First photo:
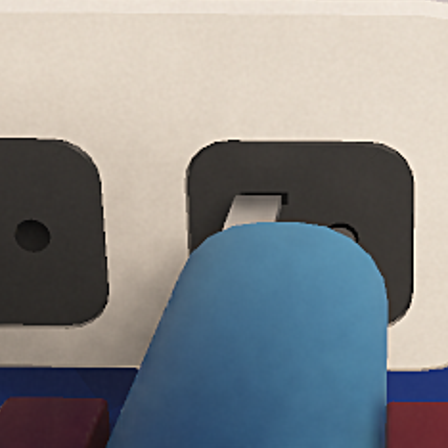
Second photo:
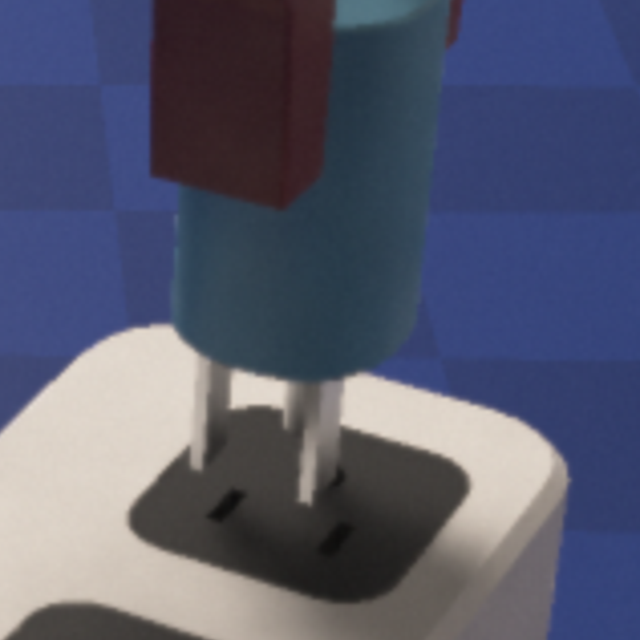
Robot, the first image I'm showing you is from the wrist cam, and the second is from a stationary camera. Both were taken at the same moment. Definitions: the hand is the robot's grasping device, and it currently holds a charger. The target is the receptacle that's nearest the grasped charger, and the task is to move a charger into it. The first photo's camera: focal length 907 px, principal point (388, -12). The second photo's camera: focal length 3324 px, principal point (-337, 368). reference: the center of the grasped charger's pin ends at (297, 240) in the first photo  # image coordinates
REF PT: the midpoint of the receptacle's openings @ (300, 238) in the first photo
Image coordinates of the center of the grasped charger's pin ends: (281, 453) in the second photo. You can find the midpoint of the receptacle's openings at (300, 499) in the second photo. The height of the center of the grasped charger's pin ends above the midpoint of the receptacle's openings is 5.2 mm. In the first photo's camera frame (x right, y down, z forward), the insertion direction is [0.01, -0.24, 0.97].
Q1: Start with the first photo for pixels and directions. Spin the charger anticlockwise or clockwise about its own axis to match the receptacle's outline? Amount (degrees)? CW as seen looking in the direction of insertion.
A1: 0.0 degrees
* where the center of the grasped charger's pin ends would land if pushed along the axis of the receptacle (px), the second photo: (278, 492)
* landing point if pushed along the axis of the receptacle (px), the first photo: (300, 222)
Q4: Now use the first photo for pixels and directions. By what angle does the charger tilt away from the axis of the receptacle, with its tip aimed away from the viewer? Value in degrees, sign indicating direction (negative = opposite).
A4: 0.0
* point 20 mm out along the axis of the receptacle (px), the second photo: (313, 342)
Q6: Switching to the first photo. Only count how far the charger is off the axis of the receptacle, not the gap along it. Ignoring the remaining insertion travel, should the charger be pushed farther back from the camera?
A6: Yes.
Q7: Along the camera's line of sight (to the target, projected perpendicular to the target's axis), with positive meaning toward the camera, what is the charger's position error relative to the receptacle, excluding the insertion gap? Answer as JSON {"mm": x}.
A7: {"mm": 3}
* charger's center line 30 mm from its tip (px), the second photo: (302, 210)
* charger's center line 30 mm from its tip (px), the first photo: (267, 382)
